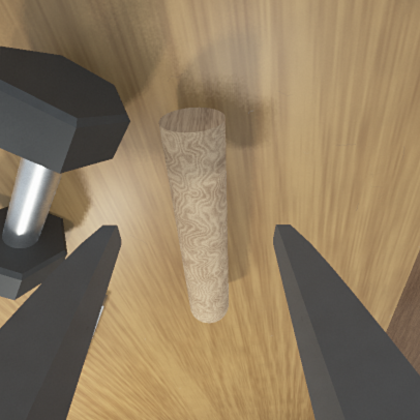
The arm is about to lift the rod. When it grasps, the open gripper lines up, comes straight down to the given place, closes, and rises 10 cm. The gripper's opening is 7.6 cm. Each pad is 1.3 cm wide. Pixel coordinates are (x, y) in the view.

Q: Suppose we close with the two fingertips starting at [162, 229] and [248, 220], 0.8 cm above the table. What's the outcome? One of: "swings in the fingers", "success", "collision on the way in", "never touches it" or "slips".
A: success
